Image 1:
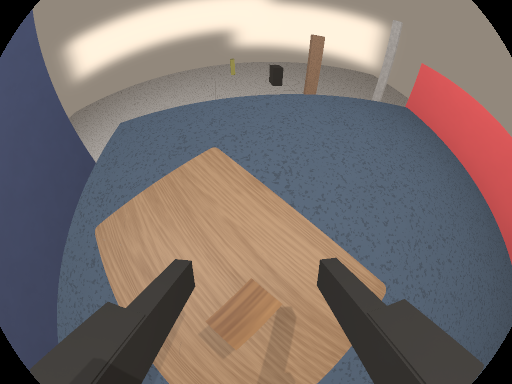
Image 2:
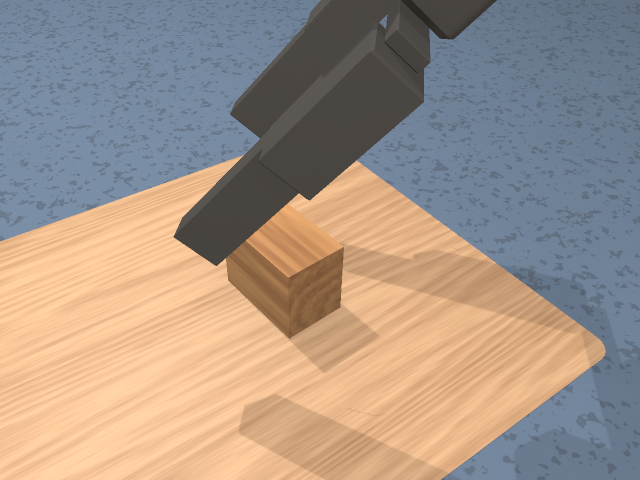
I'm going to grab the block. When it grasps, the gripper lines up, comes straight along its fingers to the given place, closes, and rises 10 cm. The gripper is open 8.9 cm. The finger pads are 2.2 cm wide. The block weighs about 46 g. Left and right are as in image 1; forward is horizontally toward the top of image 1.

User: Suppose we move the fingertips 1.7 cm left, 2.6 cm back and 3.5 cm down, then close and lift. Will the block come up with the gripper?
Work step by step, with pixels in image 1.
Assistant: Open fingertips: [186, 307] and [289, 310]
Their height above the table: 3.2 cm
Way in: clear.
The fingers overlap it by 2.2 cm from their tips.
Width at the pads: 6.0 cm
Once gripped, the pads press on it head-on.
Weight: about 46 g
Center of mass: [245, 313]
The pads can hold that.
Answer: Yes.
